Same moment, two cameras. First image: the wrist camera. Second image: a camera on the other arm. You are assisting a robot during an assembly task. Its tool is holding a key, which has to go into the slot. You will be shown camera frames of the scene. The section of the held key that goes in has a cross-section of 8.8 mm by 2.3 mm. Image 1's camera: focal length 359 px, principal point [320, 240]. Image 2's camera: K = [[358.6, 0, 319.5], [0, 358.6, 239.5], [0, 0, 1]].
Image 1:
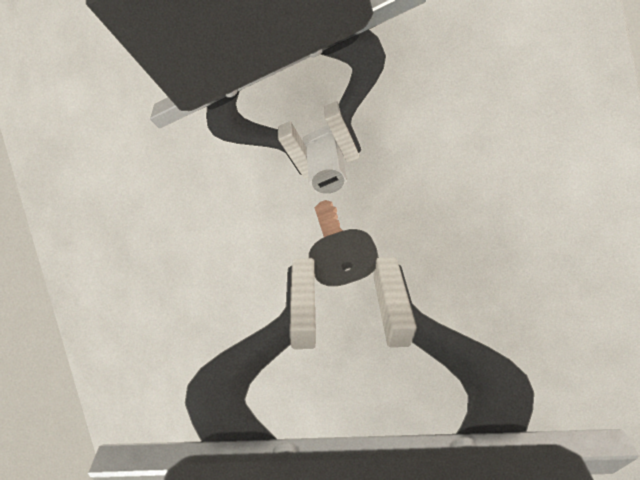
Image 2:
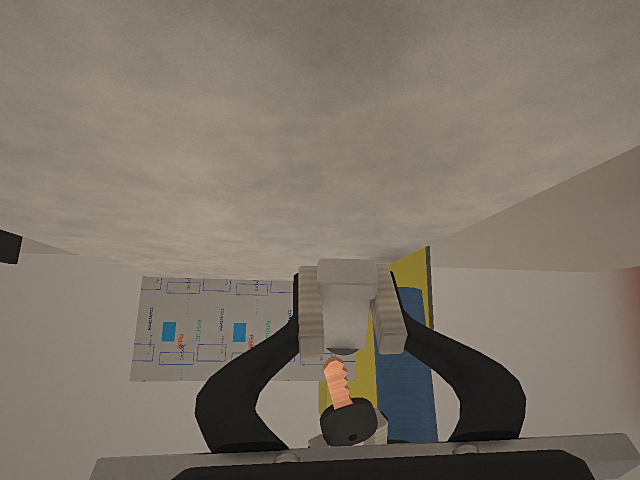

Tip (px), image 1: [323, 202]
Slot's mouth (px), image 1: [328, 181]
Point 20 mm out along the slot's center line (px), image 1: [332, 214]
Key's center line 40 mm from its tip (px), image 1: [345, 262]
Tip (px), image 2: [332, 359]
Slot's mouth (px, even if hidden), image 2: [342, 338]
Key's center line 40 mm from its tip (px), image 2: [350, 428]
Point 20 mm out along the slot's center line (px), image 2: [340, 370]
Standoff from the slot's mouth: 12 mm
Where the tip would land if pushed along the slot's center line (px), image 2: [333, 338]
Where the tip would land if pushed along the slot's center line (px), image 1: [321, 183]
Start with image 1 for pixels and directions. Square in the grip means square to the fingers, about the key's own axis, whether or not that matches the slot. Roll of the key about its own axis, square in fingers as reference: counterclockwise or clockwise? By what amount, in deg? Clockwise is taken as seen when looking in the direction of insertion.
Counterclockwise, 16.1°
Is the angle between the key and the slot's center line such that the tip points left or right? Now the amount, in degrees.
Left, 7.9°
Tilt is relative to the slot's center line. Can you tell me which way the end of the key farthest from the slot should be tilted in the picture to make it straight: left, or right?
Left
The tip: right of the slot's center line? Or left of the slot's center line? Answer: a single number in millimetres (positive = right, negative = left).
-3
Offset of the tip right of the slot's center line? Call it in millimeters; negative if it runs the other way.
-3
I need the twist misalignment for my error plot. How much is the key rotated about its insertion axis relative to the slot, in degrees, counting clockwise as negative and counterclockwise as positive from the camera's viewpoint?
-14.1°
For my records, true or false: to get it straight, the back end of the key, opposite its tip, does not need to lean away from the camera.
False
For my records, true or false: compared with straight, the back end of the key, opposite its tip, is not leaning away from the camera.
True
